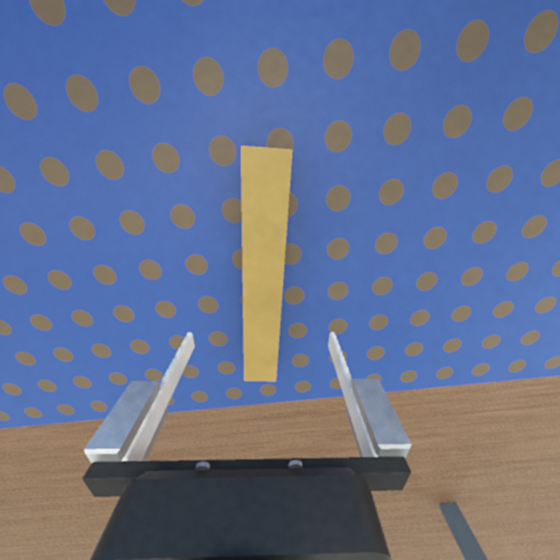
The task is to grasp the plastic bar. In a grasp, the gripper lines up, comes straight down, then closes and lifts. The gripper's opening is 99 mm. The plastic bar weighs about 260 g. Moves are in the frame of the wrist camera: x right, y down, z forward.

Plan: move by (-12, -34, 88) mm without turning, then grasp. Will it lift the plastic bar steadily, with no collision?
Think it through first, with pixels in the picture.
Open fingertips: (213, 288) and (301, 289)
Their height above the table: 10 mm
Way in: clear.
The fingers overlap it by 16 mm from their tips.
Width at the pads: 41 mm
Once gripped, the pads press on it head-on.
Weight: about 260 g
Center of mass: (263, 286), 5 mm horizontally from the middle of where it's gripped
The pads can hold that.
Answer: Yes.

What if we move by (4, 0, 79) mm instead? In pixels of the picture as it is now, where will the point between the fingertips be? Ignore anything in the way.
(271, 320)

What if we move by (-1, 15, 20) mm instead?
(262, 351)

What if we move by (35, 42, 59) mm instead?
(301, 365)

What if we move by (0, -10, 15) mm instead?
(263, 321)

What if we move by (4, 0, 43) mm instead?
(269, 326)

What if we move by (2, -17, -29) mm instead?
(261, 324)

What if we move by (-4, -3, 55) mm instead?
(262, 321)

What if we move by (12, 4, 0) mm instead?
(278, 344)
